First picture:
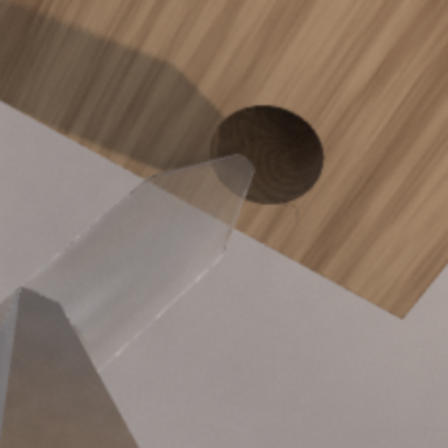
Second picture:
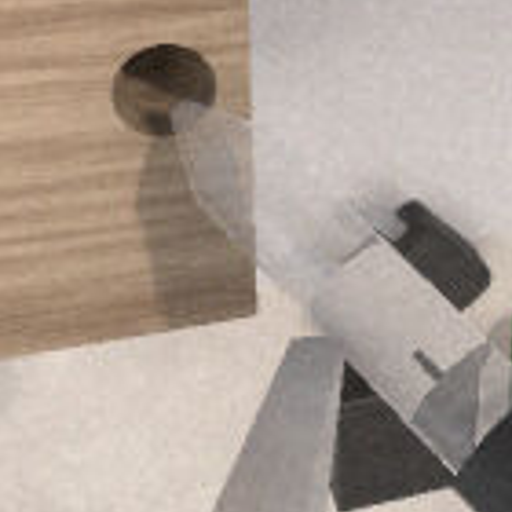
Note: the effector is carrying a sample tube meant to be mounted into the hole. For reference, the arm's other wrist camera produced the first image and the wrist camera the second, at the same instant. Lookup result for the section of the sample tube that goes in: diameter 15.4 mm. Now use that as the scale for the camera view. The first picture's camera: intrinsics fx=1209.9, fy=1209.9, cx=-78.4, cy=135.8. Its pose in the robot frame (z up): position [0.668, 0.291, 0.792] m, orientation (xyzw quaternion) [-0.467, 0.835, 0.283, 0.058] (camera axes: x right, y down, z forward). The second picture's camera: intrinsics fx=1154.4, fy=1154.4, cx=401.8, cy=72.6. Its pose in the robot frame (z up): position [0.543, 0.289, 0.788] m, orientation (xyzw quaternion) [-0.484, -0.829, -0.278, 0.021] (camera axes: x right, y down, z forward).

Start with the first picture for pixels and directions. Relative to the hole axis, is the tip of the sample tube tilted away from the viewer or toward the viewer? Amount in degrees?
toward, 24°
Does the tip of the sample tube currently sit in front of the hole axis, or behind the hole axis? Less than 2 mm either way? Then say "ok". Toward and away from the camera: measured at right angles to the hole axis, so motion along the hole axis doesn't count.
ok
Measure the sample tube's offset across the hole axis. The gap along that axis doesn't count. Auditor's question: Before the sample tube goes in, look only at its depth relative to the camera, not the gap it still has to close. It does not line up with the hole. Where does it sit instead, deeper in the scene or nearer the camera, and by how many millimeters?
Deeper in the scene, 1.3 mm
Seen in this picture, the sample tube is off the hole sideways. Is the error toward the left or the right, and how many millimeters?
Toward the left, 2.7 mm
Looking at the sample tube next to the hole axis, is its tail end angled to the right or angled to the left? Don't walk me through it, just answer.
left
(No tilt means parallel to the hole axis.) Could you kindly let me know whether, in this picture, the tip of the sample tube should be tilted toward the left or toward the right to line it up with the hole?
The tip should be tilted toward the left.
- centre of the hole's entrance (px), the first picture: x=265, y=155
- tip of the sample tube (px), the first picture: x=243, y=164
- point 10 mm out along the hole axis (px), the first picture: x=257, y=186
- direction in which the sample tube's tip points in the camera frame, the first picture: [0.74, -0.55, 0.39]
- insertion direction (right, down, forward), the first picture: [0.36, -0.42, 0.83]
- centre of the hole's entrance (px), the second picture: x=164, y=91
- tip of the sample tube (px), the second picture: x=179, y=109
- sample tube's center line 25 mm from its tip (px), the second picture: x=282, y=213
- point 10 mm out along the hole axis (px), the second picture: x=173, y=121
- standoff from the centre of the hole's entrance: 2.4 mm
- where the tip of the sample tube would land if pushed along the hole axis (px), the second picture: x=177, y=102
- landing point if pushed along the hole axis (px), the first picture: x=245, y=157
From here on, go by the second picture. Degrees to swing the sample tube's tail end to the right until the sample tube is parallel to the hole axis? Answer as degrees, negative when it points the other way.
-23
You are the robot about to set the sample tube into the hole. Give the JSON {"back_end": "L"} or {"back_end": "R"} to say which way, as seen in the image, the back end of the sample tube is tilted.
{"back_end": "R"}
